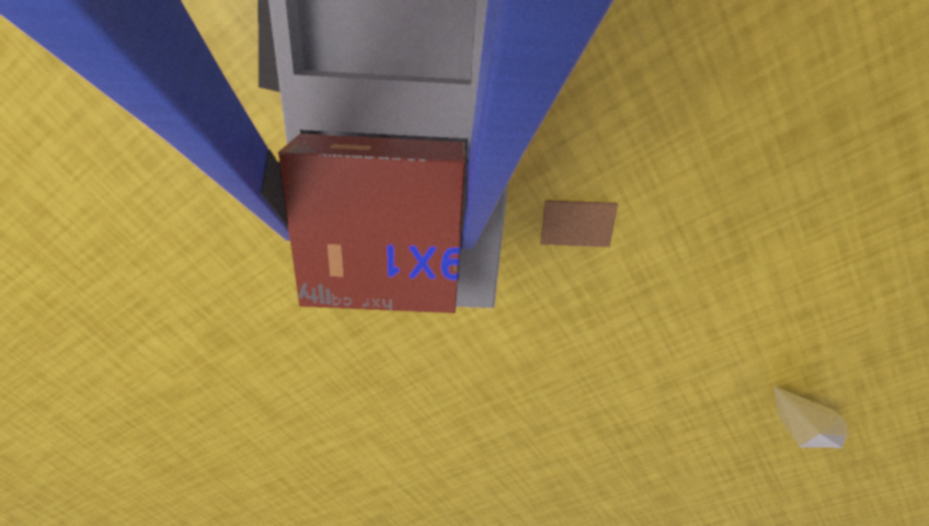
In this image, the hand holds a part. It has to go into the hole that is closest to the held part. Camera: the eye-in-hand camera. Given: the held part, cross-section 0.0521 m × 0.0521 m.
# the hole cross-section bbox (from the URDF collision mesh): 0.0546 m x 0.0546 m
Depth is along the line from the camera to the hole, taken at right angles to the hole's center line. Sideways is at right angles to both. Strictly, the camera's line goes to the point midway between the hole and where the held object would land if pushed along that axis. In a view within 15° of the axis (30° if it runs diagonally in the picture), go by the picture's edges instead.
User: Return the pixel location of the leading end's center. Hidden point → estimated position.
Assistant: (384, 213)
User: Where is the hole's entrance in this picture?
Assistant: (386, 211)
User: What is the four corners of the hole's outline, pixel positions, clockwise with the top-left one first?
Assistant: (299, 129), (467, 138), (458, 280), (315, 274)
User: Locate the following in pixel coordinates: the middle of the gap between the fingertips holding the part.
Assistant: (382, 228)
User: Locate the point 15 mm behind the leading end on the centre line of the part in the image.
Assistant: (378, 231)
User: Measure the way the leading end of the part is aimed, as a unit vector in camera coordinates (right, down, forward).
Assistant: [0.00, -0.49, 0.87]
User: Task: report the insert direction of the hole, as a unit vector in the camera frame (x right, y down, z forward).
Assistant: [0.00, -0.49, 0.87]
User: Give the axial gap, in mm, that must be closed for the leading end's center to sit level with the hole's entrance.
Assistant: 4.1 mm
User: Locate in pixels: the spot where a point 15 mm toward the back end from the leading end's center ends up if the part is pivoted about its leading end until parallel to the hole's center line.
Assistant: (378, 231)
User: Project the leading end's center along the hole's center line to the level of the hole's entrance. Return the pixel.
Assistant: (386, 208)
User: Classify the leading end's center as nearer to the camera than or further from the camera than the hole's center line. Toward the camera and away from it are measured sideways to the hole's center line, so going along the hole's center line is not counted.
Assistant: nearer
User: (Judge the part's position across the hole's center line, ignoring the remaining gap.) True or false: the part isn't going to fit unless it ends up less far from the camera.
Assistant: False
